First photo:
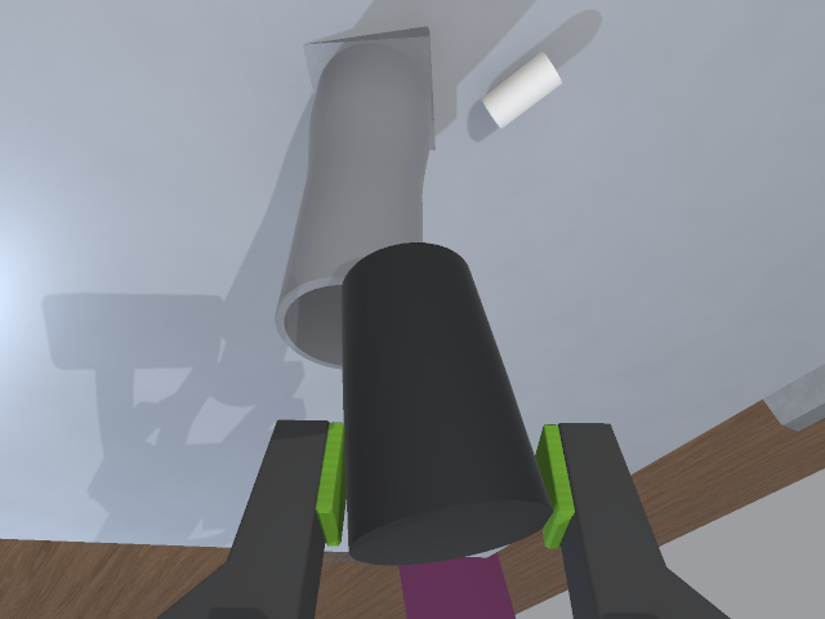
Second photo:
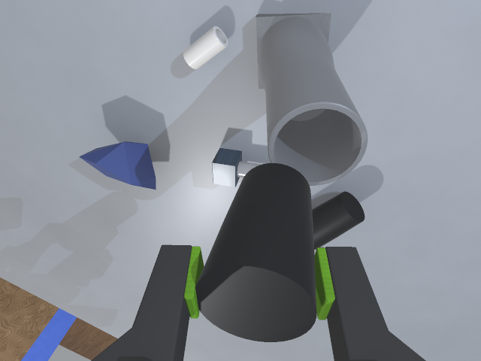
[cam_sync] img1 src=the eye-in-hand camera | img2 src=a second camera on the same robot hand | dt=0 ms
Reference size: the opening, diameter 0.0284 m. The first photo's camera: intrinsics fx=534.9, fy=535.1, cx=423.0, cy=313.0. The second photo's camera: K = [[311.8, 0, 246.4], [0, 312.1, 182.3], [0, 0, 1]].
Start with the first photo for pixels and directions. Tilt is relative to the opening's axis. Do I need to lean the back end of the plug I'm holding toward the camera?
Yes.

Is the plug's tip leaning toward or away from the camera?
It's leaning toward the camera.

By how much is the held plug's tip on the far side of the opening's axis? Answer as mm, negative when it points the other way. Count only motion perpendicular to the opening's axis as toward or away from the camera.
-18.1

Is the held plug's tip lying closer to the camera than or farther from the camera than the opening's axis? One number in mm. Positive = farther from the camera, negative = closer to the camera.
-18.1
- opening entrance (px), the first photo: (350, 329)
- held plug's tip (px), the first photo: (407, 288)
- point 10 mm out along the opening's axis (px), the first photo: (346, 366)
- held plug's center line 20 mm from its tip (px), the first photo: (423, 379)
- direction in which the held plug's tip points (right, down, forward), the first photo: [-0.16, -0.79, 0.59]
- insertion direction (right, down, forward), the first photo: [-0.01, -0.76, 0.65]
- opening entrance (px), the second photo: (317, 148)
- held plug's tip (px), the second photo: (274, 193)
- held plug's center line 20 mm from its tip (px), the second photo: (267, 232)
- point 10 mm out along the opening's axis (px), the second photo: (321, 166)
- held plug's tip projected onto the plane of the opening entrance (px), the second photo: (274, 186)
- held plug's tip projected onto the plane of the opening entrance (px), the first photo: (407, 275)
